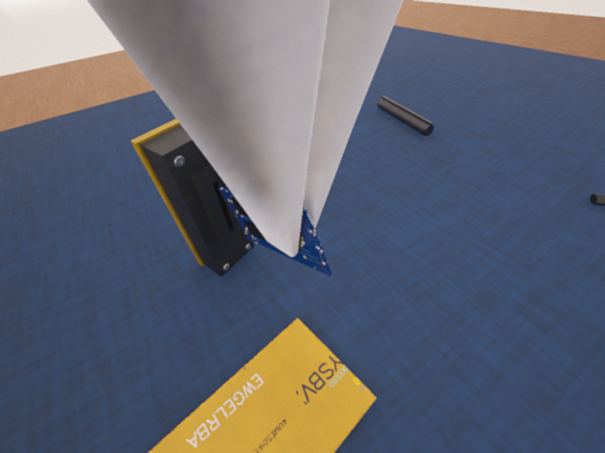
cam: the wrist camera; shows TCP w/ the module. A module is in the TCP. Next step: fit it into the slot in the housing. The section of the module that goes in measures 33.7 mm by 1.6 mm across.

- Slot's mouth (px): (224, 208)
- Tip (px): (234, 214)
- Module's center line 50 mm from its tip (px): (301, 238)
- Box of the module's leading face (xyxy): [217, 186, 249, 238]
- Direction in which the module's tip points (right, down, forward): [-0.68, -0.22, 0.69]
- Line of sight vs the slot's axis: 47°
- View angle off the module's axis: 33°
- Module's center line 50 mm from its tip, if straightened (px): (313, 257)

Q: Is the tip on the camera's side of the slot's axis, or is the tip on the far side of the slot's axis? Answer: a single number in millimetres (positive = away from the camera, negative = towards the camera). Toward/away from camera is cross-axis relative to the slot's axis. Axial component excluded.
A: -0.5

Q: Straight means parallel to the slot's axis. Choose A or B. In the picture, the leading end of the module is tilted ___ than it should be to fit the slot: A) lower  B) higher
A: A

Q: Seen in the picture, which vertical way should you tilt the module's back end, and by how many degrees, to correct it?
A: Down, 5°

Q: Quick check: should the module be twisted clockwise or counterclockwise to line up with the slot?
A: clockwise

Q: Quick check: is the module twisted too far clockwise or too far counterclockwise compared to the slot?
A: counterclockwise

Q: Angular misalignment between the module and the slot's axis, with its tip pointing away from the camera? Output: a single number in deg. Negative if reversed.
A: 17

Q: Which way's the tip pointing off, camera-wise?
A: Away from the camera.
